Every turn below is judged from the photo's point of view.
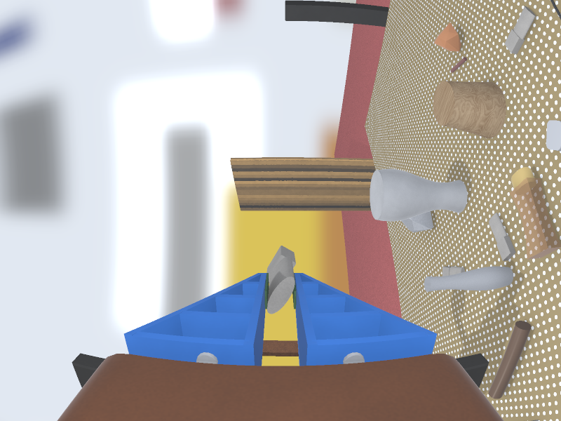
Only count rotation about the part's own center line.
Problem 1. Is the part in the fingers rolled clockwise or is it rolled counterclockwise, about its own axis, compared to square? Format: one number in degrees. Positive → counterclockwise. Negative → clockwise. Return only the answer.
-30
